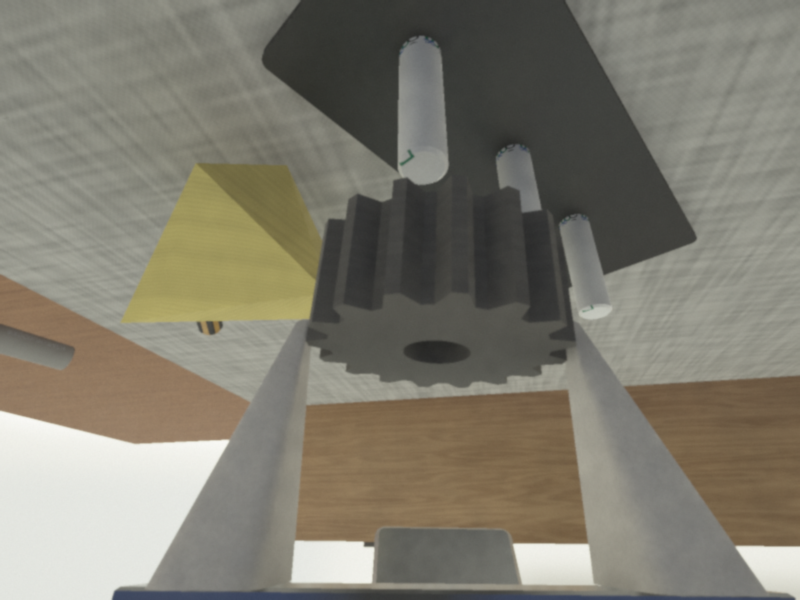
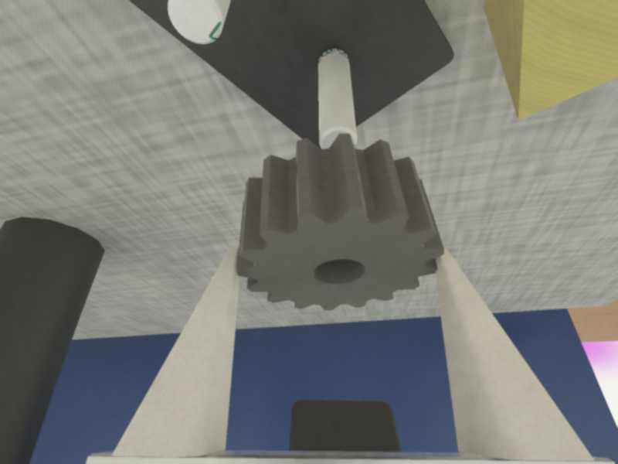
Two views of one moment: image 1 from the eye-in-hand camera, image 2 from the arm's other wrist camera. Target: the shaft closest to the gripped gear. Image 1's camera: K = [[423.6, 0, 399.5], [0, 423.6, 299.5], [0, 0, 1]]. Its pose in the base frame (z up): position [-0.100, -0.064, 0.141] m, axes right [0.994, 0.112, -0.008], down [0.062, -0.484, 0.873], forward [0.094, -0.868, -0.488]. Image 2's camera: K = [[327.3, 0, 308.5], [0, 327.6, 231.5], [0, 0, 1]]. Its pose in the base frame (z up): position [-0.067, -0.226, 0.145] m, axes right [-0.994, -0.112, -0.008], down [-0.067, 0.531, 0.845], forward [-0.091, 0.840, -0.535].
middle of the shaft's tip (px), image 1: [423, 168]
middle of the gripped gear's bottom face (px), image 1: [438, 257]
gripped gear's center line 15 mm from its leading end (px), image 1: [437, 315]
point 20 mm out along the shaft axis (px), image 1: [424, 228]
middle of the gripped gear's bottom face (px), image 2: [332, 204]
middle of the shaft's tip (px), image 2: [338, 143]
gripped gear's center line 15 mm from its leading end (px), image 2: [336, 245]
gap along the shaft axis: 0.0281 m
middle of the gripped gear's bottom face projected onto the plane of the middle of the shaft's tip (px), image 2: [329, 141]
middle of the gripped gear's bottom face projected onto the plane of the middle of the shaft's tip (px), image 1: [434, 170]

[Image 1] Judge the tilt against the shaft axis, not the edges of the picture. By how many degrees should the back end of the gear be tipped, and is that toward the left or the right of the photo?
3°, toward the right.

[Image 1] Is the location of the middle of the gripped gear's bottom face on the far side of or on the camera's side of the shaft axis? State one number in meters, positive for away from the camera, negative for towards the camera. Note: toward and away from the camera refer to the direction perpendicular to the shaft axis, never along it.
0.0010

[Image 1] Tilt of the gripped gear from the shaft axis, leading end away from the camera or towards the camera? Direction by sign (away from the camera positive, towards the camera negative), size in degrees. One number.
-2
